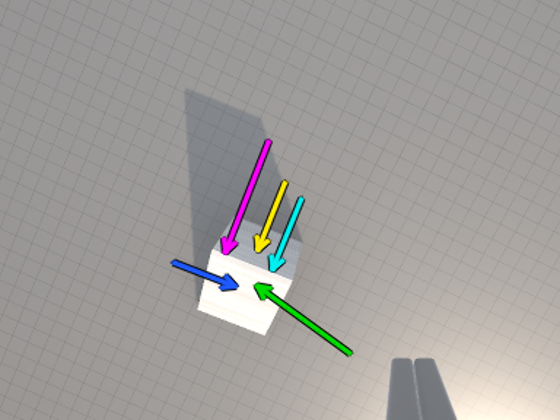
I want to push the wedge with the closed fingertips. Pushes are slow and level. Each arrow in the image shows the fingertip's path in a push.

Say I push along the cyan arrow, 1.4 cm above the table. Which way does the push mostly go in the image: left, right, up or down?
down

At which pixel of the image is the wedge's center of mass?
(250, 274)

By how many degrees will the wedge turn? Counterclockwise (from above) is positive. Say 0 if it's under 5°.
-21
